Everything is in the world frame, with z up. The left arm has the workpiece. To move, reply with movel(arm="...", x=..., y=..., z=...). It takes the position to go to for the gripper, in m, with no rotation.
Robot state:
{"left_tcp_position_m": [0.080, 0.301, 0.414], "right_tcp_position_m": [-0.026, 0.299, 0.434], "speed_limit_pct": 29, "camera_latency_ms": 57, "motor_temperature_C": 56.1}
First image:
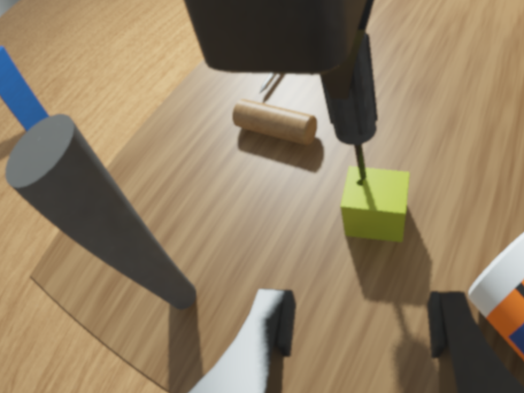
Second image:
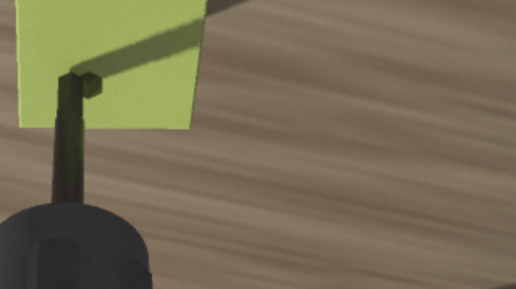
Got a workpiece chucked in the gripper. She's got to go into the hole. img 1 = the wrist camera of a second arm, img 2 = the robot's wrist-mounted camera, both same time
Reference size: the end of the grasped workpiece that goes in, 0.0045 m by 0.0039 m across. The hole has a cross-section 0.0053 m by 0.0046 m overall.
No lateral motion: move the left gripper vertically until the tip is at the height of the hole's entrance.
movel(arm="left", x=0.080, y=0.301, z=0.413)
